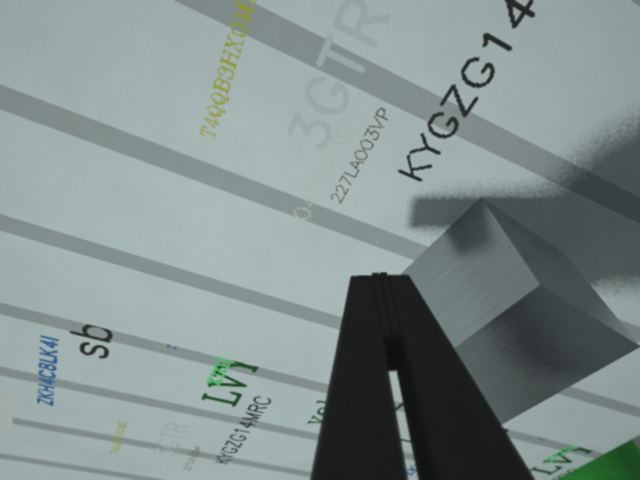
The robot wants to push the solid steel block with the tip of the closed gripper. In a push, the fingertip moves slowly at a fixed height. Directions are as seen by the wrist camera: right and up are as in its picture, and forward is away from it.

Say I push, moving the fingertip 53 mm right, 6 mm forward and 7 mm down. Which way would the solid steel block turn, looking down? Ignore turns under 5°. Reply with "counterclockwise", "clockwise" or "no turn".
clockwise

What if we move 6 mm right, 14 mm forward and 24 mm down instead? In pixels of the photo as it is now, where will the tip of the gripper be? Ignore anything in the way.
[389, 358]
